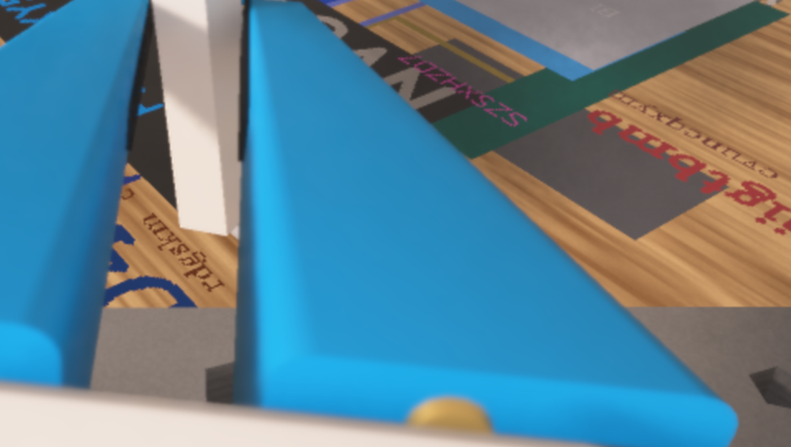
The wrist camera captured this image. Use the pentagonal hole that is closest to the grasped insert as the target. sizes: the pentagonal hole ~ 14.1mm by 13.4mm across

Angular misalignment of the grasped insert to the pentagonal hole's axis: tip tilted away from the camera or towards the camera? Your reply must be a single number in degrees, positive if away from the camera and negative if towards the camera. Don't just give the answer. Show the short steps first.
If it were straight, the grasped insert would be seen about 51° from end-on
It's seen about 52° from end-on
Its back end leans 52 - 51 = 1° away from the camera, so its tip points towards the camera
Answer: -1

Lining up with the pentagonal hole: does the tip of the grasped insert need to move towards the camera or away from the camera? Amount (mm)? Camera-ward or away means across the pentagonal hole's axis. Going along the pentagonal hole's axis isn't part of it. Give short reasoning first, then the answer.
Tip at [215, 214], pentagonal hole at [241, 388]
Gap along the axis ≈ 35.3 mm
Pushed straight in, it lands at [212, 376]
Its miss has a component of 10.9 px away from the camera
Scale that way ≈ 4.6 px/mm
Offset = 10.9 / 4.6 = 2.4 mm
Answer: towards, 2.4 mm

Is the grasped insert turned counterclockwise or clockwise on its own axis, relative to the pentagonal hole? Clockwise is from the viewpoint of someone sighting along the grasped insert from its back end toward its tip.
clockwise

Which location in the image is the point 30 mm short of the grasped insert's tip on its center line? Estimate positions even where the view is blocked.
[198, 41]

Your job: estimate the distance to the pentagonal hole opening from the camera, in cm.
17.7 cm

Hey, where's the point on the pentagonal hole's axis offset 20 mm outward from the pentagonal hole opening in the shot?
[244, 300]

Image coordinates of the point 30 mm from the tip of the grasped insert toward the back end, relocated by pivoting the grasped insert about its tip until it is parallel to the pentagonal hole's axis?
[218, 42]
